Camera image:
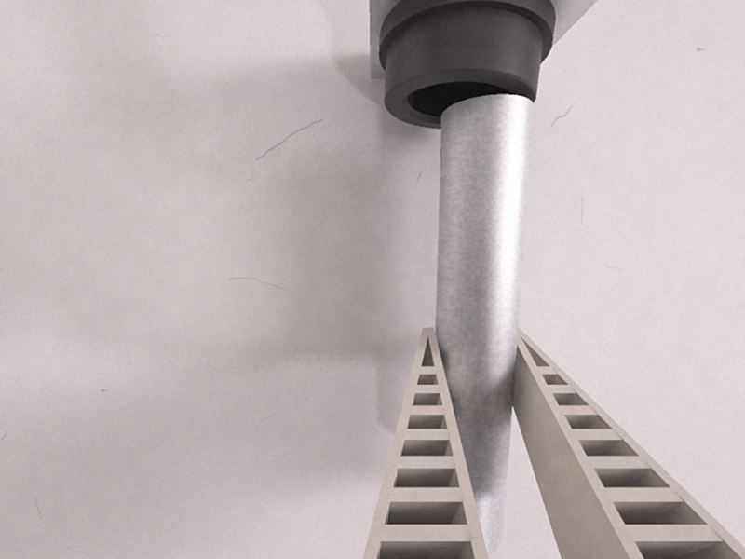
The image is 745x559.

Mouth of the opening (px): (455, 106)
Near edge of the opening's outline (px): (455, 84)
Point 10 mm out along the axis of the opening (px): (452, 146)
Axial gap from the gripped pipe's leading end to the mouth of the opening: 1.8 mm
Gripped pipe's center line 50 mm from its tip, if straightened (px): (466, 301)
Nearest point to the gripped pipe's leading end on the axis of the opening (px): (455, 113)

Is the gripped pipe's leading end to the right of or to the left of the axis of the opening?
Right

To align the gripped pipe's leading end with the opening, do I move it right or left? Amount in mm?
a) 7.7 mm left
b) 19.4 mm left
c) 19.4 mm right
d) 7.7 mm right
a
